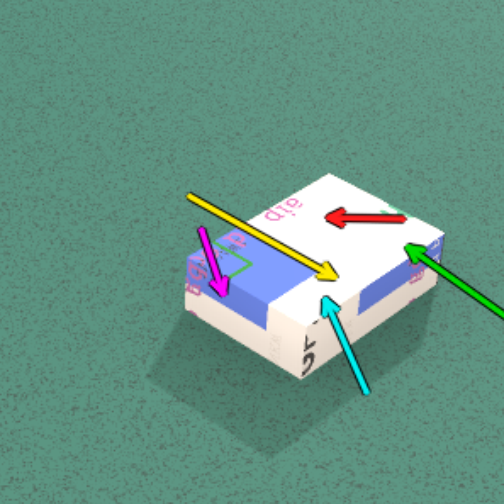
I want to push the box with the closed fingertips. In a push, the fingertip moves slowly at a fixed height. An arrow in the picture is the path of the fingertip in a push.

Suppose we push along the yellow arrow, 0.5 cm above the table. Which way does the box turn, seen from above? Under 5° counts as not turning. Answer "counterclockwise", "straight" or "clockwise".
clockwise
